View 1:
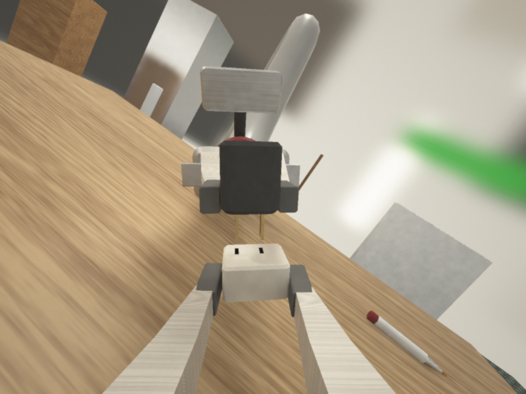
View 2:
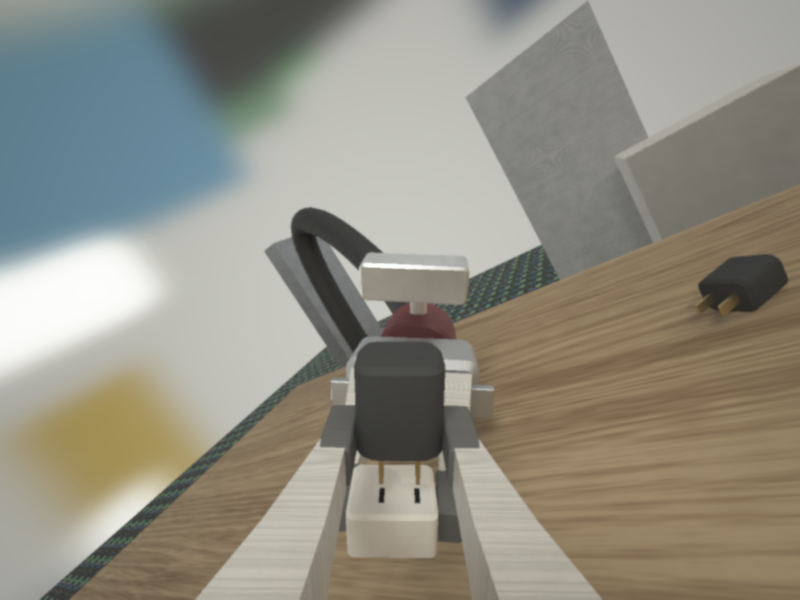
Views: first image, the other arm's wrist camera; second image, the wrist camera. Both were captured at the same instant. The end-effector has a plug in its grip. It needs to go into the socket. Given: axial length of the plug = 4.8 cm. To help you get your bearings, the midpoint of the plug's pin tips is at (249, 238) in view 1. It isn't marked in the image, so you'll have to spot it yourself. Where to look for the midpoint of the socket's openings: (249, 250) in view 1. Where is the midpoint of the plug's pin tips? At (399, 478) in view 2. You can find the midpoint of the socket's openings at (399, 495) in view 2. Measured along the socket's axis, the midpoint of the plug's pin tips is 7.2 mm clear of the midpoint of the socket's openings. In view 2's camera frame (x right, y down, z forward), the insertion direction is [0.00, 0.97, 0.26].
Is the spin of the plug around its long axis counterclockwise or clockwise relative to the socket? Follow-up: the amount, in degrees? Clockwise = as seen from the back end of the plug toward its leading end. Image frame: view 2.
0 degrees
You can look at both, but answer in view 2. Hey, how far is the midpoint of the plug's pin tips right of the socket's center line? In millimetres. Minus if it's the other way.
0
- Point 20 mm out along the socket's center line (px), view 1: (249, 214)
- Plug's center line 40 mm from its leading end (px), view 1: (250, 158)
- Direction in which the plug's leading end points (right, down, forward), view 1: [-0.02, 0.97, 0.23]
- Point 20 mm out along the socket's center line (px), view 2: (399, 447)
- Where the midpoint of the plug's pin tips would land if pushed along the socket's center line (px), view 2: (399, 495)
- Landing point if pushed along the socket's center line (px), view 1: (249, 250)
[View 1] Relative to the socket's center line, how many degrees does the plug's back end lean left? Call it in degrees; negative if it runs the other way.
0
